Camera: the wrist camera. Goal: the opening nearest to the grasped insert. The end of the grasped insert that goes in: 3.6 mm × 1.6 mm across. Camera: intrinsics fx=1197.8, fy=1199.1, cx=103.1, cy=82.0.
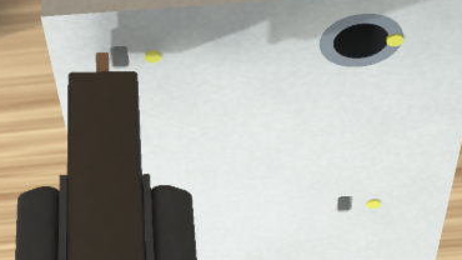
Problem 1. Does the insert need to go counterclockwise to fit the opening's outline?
Yes

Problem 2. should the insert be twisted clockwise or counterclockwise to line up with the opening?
counterclockwise

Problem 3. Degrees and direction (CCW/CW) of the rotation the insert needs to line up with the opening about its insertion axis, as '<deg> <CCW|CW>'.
6 CCW

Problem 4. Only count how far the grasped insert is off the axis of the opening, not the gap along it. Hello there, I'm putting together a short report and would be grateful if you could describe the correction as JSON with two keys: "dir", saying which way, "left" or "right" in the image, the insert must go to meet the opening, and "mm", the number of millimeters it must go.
{"dir": "right", "mm": 2.2}

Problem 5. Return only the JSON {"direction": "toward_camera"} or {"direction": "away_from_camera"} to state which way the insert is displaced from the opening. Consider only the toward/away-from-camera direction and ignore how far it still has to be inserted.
{"direction": "toward_camera"}

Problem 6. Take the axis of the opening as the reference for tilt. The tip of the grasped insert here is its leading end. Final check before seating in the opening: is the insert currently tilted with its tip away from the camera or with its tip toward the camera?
It is tilted with its tip 3° away from the camera.
